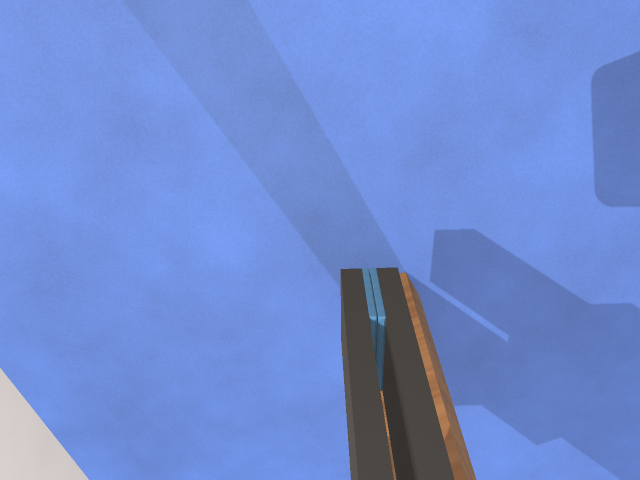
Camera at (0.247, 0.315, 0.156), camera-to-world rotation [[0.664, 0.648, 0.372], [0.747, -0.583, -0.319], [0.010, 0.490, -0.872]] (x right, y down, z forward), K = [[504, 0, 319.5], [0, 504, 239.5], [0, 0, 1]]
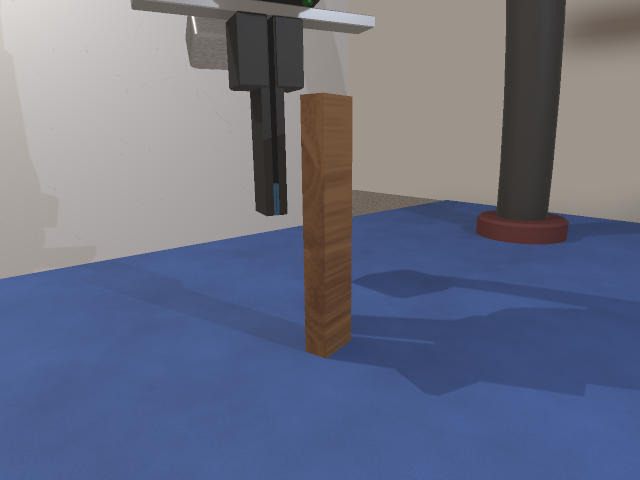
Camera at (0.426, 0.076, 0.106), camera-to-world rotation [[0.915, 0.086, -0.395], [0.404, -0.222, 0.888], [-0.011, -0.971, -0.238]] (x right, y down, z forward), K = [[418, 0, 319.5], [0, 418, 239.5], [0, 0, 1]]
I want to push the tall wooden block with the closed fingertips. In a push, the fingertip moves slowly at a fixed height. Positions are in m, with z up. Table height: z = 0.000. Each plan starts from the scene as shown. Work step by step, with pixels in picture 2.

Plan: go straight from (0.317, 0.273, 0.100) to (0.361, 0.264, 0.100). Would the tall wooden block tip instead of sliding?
Center of mass: (328, 229)
Path: (281, 148) to (354, 148)
The push is 0.100 m up, and the edge of the base is 0.007 m past the center of mass.
Tipping takes table friction over about 0.1, and most tables have more.
Answer: Yes

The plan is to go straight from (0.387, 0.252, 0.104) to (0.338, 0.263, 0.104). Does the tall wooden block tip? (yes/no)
Center of mass: (328, 229)
Path: (405, 141) to (308, 142)
The push is 0.104 m up, and the edge of the base is 0.006 m past the center of mass.
Tipping takes table friction over about 0.1, and most tables have more.
Answer: yes
